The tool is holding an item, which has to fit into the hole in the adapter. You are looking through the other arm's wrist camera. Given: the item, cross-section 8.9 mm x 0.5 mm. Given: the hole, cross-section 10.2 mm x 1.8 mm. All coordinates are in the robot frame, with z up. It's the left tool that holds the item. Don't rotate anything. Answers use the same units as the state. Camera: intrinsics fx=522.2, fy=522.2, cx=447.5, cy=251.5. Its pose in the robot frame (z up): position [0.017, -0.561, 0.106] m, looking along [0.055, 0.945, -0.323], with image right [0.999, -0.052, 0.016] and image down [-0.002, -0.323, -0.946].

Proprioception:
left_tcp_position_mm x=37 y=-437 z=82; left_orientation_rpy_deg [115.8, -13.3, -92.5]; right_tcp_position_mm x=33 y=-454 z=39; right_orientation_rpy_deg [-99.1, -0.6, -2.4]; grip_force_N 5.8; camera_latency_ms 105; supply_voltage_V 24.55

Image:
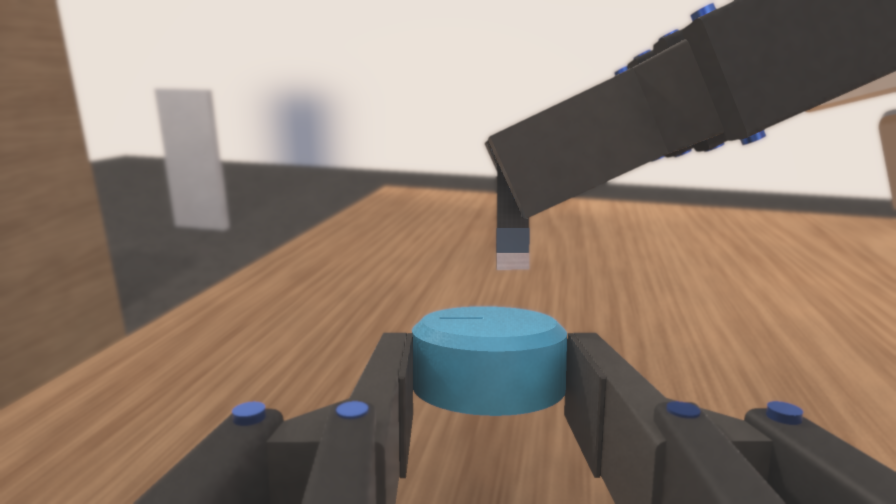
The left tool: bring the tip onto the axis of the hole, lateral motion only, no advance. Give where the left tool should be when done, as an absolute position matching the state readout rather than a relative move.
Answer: x=25 y=-437 z=82
